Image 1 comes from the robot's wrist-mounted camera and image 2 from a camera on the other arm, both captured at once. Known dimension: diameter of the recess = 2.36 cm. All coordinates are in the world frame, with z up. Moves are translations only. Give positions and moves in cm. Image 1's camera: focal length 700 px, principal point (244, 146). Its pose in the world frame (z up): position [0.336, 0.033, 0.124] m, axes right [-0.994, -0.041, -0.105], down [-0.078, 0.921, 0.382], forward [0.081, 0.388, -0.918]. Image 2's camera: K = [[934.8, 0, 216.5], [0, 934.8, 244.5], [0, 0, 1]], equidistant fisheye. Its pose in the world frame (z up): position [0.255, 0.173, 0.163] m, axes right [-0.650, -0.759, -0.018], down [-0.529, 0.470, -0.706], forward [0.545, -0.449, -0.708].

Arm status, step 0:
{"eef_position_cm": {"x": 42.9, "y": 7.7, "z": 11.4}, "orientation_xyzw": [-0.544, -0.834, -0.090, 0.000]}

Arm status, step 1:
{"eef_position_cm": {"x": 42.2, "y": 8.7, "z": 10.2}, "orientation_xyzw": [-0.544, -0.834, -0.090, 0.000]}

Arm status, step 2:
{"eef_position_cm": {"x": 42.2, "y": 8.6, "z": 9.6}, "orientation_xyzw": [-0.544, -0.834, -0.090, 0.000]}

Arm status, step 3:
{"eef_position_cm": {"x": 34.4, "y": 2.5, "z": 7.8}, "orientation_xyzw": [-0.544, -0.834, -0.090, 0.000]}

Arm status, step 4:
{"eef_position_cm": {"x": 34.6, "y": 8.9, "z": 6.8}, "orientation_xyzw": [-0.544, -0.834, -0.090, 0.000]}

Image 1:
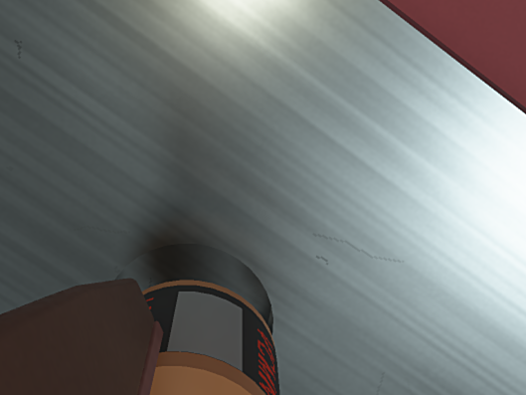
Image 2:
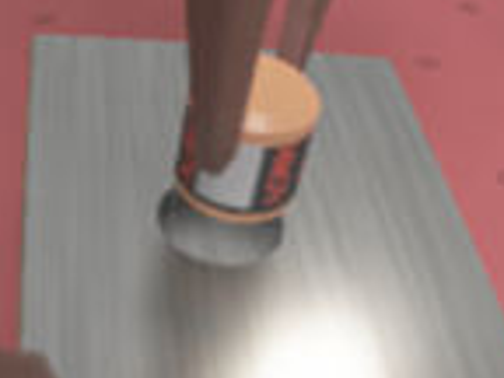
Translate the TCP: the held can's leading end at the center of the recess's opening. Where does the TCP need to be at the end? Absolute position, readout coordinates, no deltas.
{"x": 34.8, "y": 9.1, "z": 6.0}
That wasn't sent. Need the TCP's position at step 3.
{"x": 34.4, "y": 2.5, "z": 7.8}
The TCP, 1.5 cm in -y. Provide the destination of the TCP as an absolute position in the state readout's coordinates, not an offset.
{"x": 34.6, "y": 7.4, "z": 6.8}
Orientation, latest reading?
[-0.544, -0.834, -0.090, 0.000]
